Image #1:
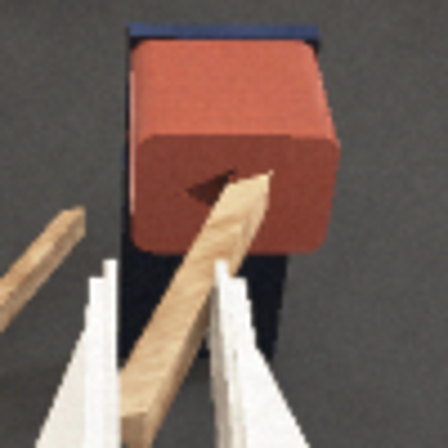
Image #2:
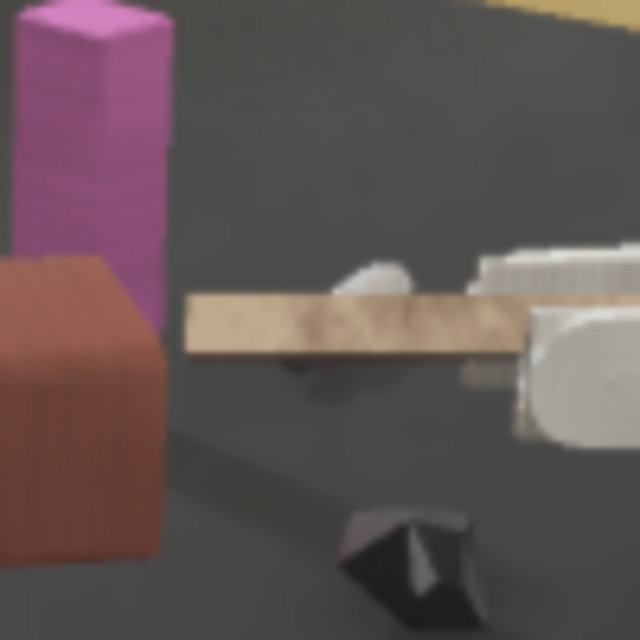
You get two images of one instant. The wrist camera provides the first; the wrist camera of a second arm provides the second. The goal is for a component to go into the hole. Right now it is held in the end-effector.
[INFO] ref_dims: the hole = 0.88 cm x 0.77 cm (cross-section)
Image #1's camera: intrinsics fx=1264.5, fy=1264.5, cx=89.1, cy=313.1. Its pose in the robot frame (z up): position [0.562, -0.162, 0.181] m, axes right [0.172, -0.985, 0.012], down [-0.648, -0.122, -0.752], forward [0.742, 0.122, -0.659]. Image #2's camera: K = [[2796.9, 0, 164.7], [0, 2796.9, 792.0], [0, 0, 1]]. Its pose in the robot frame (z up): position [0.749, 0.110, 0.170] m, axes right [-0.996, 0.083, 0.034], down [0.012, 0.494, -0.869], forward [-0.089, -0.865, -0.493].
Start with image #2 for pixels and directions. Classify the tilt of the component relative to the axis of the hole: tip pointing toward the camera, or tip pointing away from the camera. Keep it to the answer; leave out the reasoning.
Away

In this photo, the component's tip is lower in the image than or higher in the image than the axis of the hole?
Higher

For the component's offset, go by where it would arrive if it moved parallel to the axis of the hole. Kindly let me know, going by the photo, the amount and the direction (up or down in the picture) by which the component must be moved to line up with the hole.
Down, 7.2 mm

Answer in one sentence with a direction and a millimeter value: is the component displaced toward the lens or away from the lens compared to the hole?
It is displaced 2.6 mm away from the lens.

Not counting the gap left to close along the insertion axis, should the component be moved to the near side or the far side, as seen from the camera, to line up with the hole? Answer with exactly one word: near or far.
near
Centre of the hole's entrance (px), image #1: (213, 194)
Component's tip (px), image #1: (253, 191)
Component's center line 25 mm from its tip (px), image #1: (207, 279)
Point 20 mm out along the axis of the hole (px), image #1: (223, 274)
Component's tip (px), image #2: (188, 336)
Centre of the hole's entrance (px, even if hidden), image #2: (132, 411)
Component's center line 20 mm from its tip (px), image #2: (384, 336)
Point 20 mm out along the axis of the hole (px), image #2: (320, 399)
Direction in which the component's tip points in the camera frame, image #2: [-0.99, -0.02, 0.11]
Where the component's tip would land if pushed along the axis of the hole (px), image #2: (122, 340)
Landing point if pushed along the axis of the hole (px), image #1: (249, 164)

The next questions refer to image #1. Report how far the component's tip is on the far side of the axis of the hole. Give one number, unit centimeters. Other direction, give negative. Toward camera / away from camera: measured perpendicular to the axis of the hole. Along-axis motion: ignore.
-0.46

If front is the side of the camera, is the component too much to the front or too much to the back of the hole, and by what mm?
Too much to the front, 4.6 mm.
